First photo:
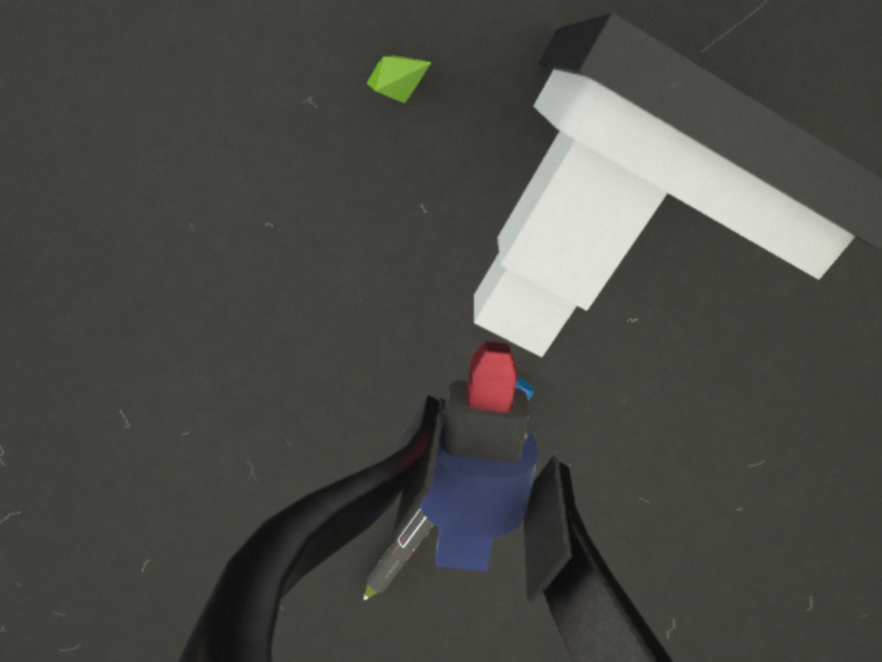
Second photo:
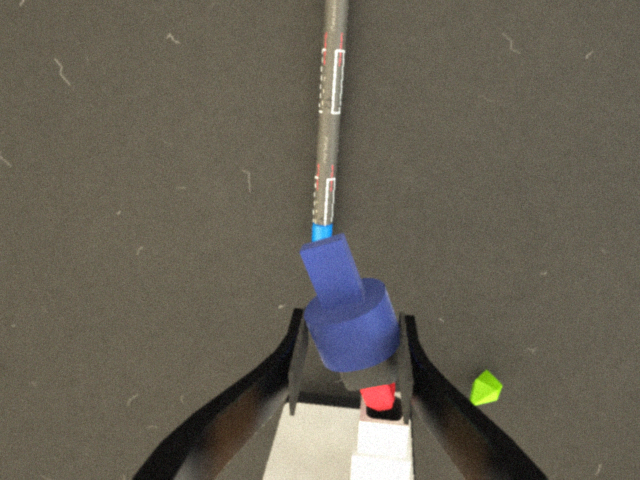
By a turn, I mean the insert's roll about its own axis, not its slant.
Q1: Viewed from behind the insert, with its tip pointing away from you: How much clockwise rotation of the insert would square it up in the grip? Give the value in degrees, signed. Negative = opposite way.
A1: -5

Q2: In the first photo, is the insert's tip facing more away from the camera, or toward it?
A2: Toward
